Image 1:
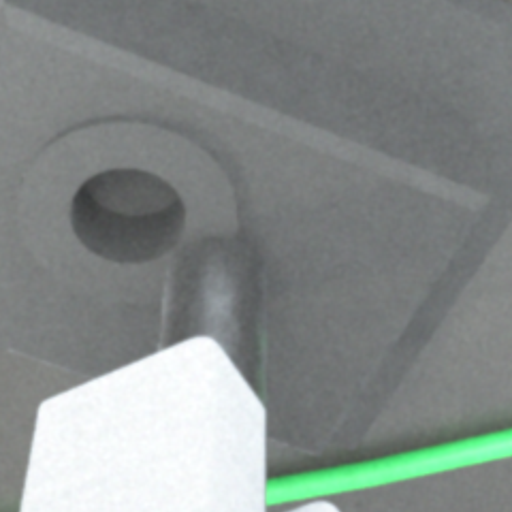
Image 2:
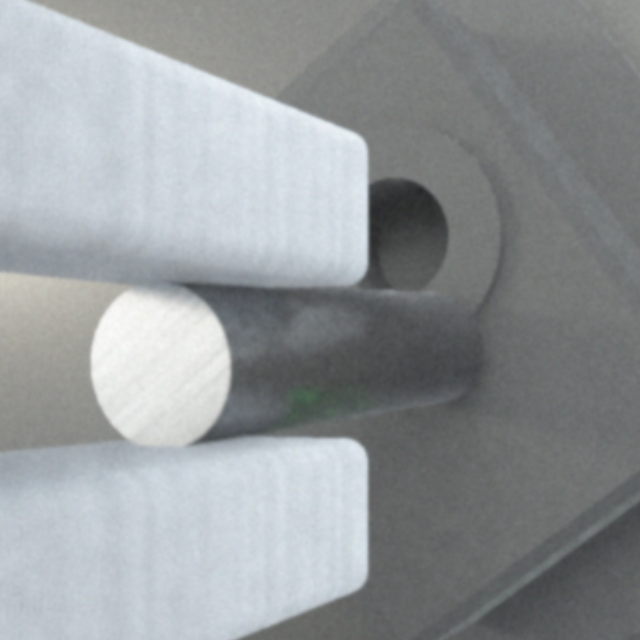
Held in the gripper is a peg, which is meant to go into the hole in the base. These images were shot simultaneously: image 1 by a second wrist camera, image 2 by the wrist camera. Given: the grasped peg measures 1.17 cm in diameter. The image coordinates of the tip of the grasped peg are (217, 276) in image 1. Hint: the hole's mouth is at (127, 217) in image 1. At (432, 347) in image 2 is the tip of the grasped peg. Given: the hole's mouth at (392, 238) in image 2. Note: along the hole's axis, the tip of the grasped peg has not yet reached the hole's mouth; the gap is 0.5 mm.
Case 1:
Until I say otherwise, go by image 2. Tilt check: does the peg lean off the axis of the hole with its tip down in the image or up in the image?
up
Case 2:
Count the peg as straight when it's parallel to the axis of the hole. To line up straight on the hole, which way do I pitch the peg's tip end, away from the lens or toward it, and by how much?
Away from the lens, 2°
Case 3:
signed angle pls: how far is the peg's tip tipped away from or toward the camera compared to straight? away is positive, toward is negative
-2°
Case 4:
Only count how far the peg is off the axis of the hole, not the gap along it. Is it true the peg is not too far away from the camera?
Yes
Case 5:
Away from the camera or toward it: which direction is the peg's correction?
Away from the camera.
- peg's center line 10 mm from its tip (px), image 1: (214, 336)
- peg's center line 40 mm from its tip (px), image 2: (188, 364)
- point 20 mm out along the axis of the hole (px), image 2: (294, 215)
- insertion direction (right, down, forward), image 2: [0.30, 0.00, 0.95]
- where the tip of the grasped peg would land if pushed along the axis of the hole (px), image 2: (434, 347)
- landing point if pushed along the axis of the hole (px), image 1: (217, 274)
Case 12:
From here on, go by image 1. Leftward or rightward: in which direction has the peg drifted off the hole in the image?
Rightward
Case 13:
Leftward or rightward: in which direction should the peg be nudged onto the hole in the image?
Leftward
